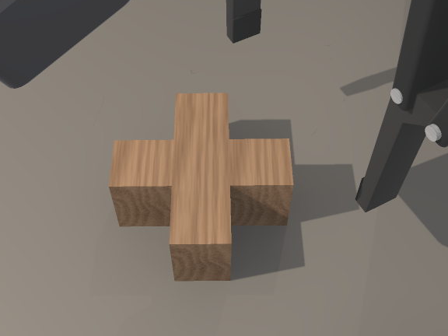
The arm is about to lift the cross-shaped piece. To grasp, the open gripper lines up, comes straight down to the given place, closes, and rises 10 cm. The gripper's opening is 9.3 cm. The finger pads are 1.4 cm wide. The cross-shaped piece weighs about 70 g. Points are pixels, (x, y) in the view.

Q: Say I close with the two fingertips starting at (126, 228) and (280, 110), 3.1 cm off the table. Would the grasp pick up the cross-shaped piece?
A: Yes
